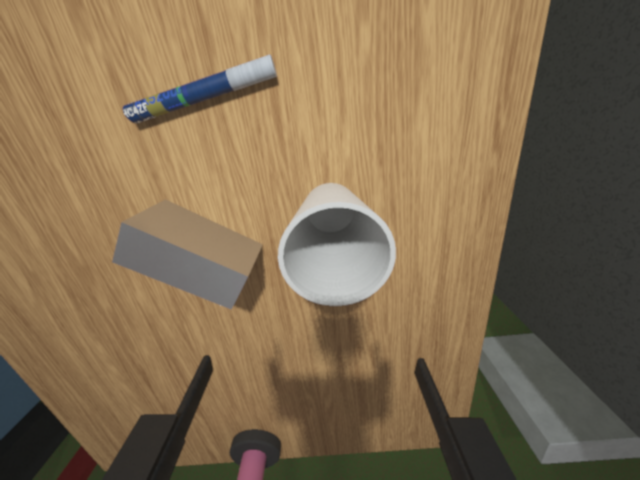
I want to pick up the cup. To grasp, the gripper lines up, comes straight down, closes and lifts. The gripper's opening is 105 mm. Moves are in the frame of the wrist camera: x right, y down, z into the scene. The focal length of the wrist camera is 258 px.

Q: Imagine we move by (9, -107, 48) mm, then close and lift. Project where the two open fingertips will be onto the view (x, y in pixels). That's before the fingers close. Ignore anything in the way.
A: (253, 177) and (402, 180)

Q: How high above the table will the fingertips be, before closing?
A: 90 mm

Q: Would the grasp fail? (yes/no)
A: yes

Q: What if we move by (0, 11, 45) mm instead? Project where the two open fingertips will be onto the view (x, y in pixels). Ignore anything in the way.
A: (239, 347) and (391, 349)

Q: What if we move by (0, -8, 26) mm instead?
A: (230, 329) and (399, 331)

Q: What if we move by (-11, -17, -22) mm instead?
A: (166, 348) and (408, 351)

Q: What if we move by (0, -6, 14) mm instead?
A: (223, 340) and (405, 343)

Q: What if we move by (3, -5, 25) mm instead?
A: (234, 335) and (405, 337)

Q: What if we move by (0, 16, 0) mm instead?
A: (213, 393) and (414, 396)

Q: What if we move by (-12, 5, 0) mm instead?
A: (189, 372) and (391, 374)

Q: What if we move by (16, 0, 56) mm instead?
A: (266, 326) and (408, 328)
